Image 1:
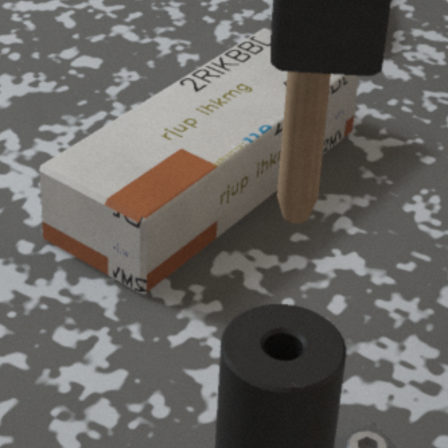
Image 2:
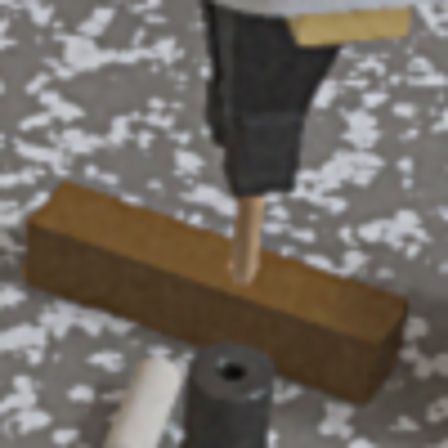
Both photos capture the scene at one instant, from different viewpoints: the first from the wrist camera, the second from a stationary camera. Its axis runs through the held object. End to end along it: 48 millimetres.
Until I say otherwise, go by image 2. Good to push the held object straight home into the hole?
Yes. It's lined up and straight, so slide it straight in.

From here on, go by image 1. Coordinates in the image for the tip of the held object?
(295, 215)

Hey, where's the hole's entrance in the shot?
(283, 344)

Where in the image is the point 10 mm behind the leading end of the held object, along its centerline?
(302, 141)

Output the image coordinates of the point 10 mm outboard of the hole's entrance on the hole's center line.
(289, 280)

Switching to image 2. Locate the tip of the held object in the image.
(241, 279)

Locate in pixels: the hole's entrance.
(231, 370)

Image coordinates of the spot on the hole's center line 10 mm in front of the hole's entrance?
(236, 324)

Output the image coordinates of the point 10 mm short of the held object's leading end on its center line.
(246, 230)

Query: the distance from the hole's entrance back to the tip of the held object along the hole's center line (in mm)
19.4

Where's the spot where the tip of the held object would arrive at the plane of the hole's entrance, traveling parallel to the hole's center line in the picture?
(231, 370)

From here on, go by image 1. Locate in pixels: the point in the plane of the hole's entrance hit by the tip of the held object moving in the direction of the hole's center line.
(283, 343)

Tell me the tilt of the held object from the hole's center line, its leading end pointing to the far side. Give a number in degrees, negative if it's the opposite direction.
0
